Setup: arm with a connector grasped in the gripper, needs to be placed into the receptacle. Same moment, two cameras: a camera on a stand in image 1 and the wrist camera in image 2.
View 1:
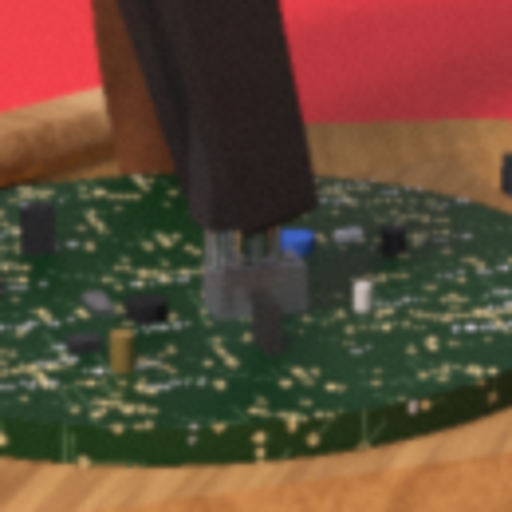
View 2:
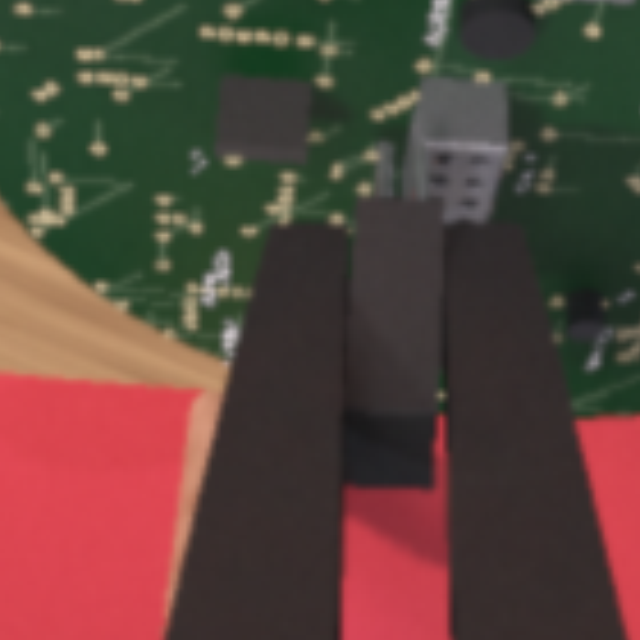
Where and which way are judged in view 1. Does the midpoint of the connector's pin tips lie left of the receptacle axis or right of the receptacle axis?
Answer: left
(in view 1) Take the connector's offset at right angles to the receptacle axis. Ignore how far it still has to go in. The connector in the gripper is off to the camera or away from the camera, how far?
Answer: To the camera, 6.4 mm.
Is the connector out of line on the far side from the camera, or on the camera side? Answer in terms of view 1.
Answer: On the camera side, 6.4 mm.
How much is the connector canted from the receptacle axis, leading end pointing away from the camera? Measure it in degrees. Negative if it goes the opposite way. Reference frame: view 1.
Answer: 2
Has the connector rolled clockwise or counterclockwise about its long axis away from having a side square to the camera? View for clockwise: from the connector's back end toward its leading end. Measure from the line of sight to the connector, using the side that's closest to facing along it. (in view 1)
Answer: counterclockwise
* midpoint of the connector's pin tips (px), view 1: (243, 263)
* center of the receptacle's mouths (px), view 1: (255, 259)
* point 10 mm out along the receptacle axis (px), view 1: (253, 200)
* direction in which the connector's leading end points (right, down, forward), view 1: [-0.03, 0.95, 0.32]
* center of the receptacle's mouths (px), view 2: (454, 193)
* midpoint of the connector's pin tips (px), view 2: (403, 179)
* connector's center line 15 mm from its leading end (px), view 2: (397, 312)
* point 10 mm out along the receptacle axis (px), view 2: (456, 278)
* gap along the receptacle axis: 0.15 cm
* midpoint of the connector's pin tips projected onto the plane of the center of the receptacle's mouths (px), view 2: (403, 167)
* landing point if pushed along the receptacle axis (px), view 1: (243, 272)
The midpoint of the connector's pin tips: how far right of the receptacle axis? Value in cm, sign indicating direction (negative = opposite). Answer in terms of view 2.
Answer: -0.50
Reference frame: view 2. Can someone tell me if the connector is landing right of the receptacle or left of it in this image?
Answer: It's landing left of it.
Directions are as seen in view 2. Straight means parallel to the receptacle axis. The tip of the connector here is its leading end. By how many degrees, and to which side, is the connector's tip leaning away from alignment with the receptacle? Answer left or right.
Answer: 2 degrees, right
